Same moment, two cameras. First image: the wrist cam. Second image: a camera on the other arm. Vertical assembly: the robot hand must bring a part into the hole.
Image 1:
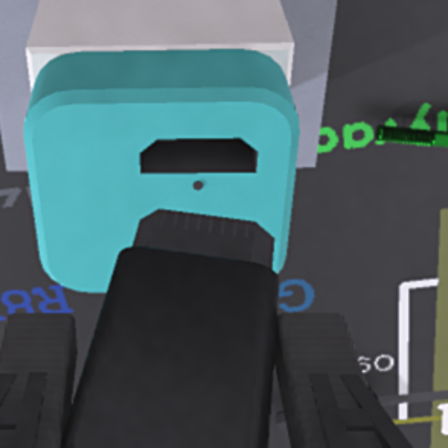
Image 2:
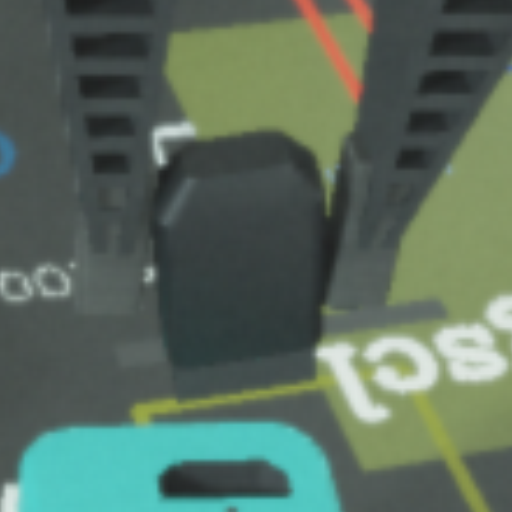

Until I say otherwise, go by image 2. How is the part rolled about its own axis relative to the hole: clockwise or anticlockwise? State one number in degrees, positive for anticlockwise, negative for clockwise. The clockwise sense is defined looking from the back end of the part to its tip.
0
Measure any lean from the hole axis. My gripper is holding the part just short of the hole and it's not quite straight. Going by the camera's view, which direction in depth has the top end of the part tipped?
Toward the camera
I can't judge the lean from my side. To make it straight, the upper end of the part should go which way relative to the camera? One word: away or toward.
away
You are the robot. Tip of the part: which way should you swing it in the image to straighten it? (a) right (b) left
b
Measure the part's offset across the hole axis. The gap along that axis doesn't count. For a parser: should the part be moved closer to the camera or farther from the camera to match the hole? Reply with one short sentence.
It should be moved closer to the camera.
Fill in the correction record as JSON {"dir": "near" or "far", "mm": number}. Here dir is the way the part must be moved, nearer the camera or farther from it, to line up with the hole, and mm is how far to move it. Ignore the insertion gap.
{"dir": "near", "mm": 2.0}
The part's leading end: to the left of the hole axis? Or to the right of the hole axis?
Left
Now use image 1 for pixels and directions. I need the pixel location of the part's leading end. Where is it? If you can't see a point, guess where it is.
(206, 231)
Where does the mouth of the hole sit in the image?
(198, 156)
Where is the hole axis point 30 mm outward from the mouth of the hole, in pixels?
(210, 279)
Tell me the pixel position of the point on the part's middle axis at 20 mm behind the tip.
(186, 337)
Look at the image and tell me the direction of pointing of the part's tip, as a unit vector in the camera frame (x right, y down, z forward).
[0.22, -0.57, 0.80]
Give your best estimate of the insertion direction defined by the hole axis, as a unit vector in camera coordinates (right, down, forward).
[0.02, -0.53, 0.85]
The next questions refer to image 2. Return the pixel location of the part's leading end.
(242, 374)
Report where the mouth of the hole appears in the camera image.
(223, 479)
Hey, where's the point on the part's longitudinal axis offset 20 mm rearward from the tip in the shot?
(239, 285)
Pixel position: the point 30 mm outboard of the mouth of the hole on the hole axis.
(254, 347)
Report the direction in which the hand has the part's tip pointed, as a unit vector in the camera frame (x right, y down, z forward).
[0.13, 0.58, 0.81]
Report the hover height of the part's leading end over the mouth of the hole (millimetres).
22.0
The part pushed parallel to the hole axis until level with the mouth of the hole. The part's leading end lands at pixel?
(220, 469)
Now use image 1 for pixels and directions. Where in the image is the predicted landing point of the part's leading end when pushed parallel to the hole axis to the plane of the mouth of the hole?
(198, 146)
